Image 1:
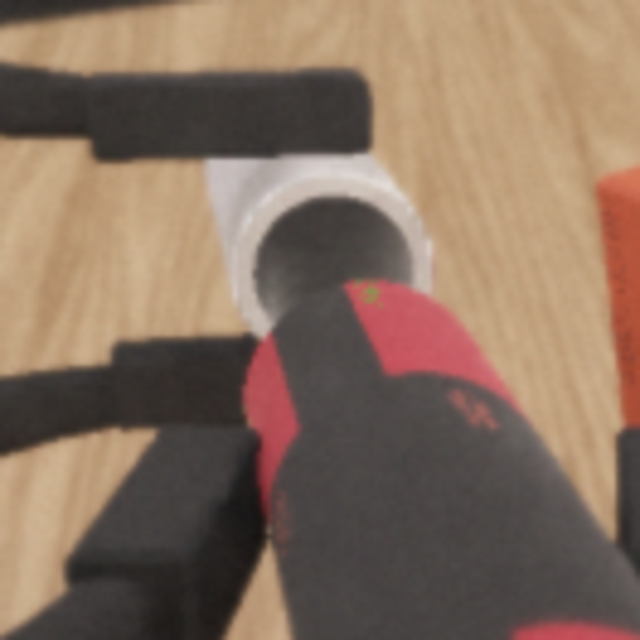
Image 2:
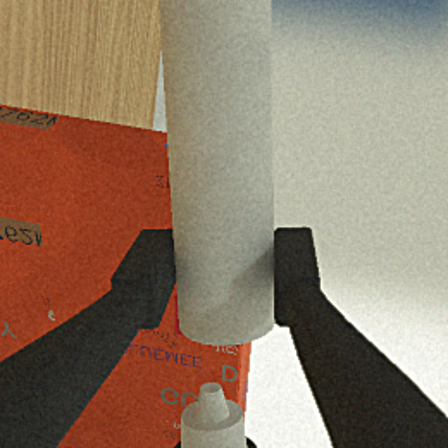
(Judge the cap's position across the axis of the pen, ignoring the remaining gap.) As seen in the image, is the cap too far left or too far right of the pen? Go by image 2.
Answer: Too far right
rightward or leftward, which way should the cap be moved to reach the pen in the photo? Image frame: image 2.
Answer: leftward
